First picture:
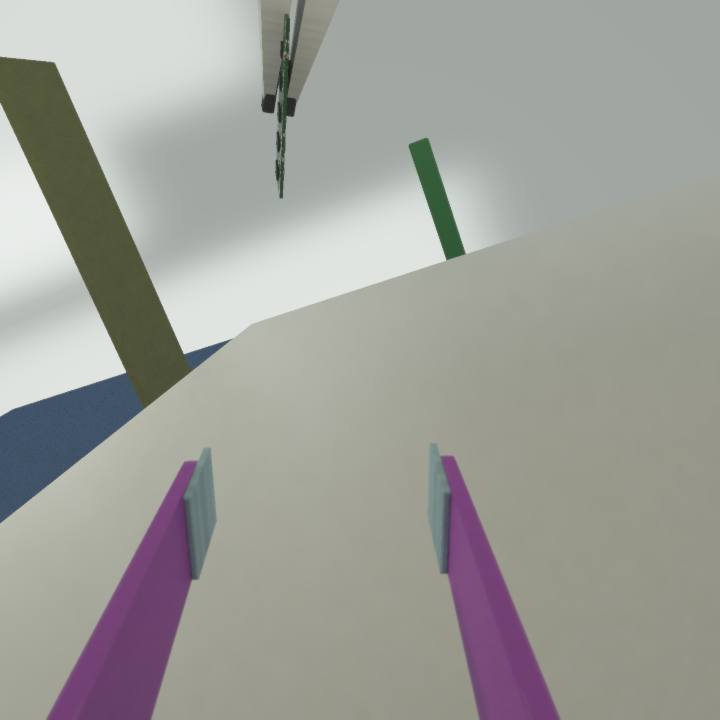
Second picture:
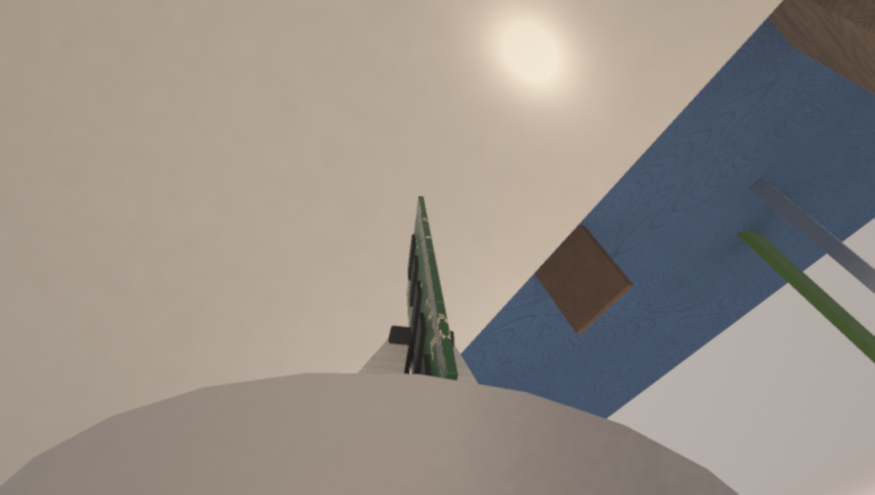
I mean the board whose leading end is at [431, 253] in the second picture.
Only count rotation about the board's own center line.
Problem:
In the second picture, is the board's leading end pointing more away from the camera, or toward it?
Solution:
toward
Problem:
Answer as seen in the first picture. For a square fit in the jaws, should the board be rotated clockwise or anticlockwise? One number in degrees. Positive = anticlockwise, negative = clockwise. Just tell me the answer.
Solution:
-6.3
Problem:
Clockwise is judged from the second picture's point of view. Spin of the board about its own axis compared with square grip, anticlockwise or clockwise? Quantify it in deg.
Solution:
6.3° anticlockwise
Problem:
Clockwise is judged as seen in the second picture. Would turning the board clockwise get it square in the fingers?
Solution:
yes
